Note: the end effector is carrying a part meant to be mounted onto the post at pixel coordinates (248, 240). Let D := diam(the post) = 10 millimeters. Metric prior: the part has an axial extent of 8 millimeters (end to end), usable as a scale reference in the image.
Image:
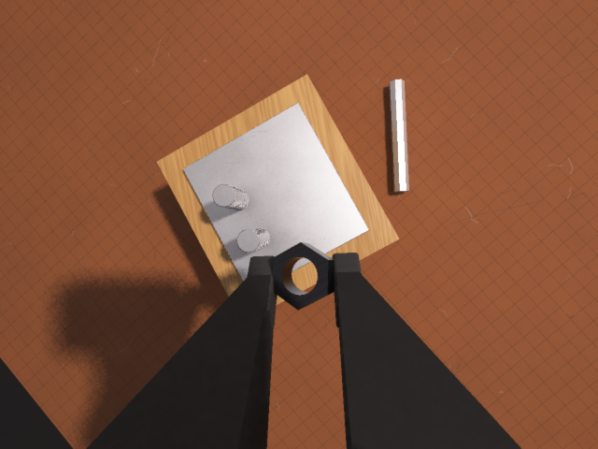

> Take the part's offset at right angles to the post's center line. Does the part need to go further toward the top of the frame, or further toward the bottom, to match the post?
Further toward the top
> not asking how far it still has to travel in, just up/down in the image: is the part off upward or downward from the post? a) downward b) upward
a
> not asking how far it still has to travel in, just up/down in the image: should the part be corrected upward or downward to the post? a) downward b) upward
b
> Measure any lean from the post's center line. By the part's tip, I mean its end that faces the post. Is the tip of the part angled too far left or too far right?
Too far right
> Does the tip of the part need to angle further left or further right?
Further left
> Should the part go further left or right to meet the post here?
left
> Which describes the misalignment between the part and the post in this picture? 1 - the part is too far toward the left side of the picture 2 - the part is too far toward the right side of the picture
2
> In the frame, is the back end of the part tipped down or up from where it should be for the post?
up
